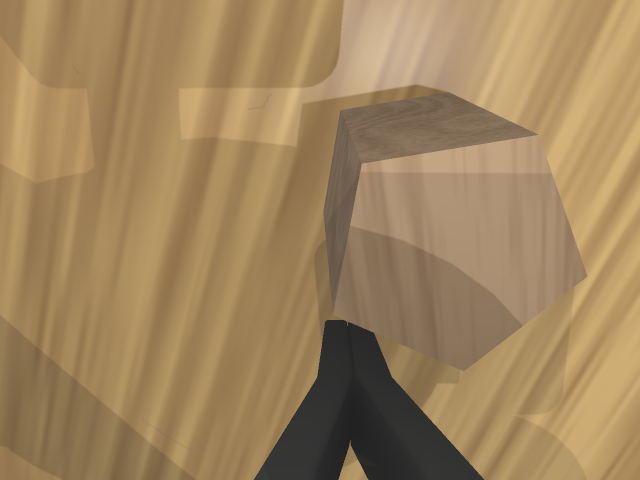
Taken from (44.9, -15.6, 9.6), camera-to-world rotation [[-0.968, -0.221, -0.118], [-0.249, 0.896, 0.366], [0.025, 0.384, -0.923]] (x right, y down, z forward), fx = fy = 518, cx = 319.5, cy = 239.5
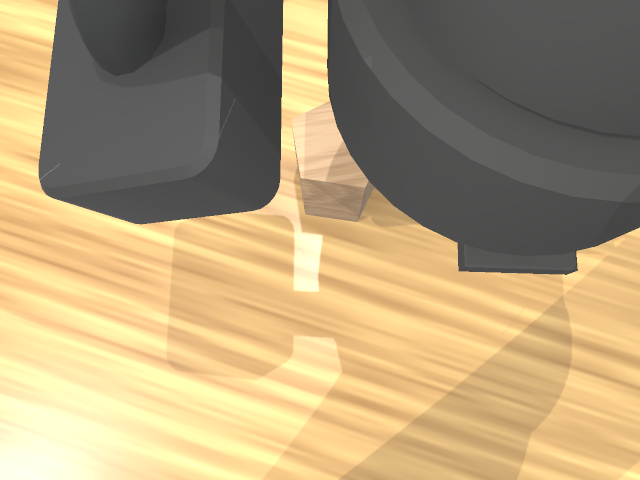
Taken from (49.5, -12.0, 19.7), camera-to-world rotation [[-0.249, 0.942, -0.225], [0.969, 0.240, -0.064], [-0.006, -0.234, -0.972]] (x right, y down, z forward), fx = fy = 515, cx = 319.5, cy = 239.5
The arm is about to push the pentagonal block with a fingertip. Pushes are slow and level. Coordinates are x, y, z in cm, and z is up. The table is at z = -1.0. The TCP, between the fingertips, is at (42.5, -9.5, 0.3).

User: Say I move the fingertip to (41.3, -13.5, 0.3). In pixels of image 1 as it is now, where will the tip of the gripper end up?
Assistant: (462, 192)

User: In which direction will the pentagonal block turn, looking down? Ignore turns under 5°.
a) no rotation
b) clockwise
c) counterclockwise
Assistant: c

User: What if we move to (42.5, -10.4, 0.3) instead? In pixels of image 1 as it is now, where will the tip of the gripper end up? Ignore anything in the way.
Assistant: (357, 317)

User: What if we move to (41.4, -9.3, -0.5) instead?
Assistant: (386, 349)
